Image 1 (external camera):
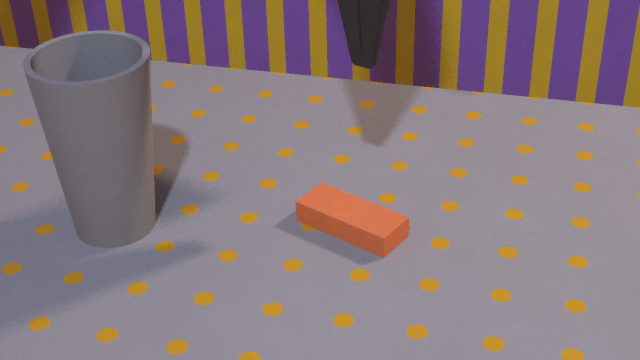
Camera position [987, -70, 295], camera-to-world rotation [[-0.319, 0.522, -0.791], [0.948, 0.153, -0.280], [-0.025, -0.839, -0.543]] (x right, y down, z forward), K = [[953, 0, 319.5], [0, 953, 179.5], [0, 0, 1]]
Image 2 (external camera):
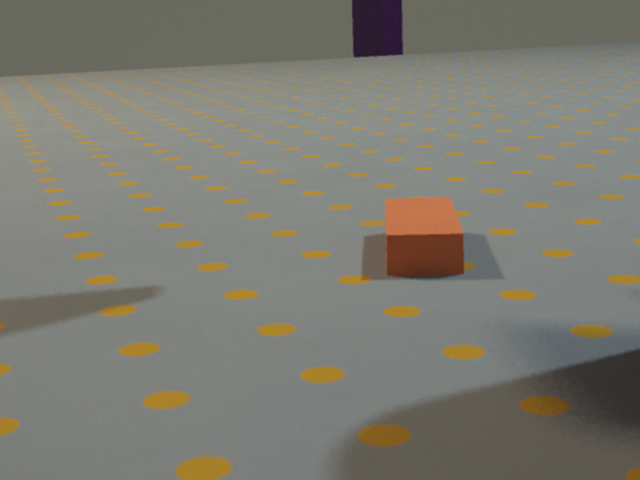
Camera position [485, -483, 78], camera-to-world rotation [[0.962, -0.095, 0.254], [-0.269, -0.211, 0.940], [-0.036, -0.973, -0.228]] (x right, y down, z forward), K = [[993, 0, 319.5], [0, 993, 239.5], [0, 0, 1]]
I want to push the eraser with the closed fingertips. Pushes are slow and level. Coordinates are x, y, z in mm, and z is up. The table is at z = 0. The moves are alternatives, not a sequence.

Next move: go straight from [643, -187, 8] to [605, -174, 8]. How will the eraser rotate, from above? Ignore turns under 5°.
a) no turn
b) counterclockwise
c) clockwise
b

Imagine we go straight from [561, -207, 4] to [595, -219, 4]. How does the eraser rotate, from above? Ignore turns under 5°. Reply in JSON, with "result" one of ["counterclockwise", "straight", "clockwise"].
{"result": "counterclockwise"}

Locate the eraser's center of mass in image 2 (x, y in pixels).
[421, 233]

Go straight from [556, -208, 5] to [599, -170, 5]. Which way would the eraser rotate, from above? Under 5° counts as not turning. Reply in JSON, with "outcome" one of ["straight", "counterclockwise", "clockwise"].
{"outcome": "clockwise"}

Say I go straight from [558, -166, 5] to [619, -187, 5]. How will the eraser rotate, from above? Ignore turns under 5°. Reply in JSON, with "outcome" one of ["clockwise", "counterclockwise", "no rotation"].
{"outcome": "clockwise"}

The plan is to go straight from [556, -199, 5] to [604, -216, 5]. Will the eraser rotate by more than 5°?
Yes.
